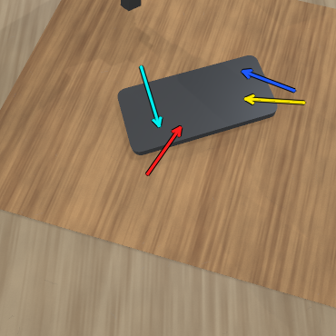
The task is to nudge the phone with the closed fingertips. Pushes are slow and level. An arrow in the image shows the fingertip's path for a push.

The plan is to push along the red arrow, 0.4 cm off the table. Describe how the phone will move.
It slides, and turns clockwise by about 15° (seen from above).
